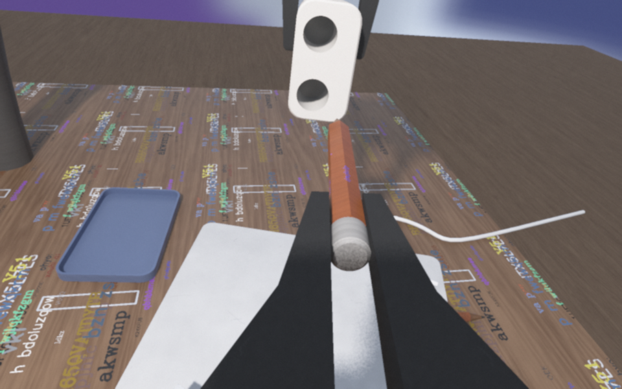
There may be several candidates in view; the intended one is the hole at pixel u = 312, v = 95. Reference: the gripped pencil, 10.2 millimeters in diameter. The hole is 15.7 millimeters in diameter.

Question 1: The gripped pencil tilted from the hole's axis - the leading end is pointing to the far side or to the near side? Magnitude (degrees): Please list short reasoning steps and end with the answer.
If it were straight, the gripped pencil would be seen about 18° from end-on
It's seen about 17° from end-on
Its tail end leans 18 - 17 = 1° to the near side, so its leading end points to the far side
Answer: 1° to the far side
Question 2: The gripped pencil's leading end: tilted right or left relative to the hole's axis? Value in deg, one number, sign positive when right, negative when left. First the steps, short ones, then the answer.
Leading end at (336, 119)
50 mm back along its center line: (340, 157)
If it were straight, that would be at (345, 159)
The difference has a component of 4.7 px left
At about 2.61 px/mm, that's 4.7 / 2.61 = 1.8 mm
Its tail end leans asin(1.8 / 50) = 2° that way, so its leading end points right
Answer: 2
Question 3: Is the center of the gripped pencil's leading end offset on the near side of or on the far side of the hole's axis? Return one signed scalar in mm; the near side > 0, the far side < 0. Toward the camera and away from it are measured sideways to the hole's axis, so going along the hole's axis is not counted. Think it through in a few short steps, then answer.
Leading end at (336, 119), hole at (312, 95)
Gap along the axis ≈ 2.2 mm
Pushed straight in, it lands at (336, 118)
Its miss has a component of 26.2 px to the far side
Scale that way ≈ 2.0 px/mm
Offset = 26.2 / 2.0 = 13.1 mm
Answer: -13.1
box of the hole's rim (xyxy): [296, 78, 328, 111]
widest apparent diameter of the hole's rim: 32 px
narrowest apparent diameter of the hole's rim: 32 px
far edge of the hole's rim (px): (315, 110)
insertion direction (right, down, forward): [-0.01, -0.47, 0.88]
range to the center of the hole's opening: 20.1 cm
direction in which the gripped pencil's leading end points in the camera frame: [0.03, -0.46, 0.89]
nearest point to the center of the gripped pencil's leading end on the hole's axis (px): (312, 96)
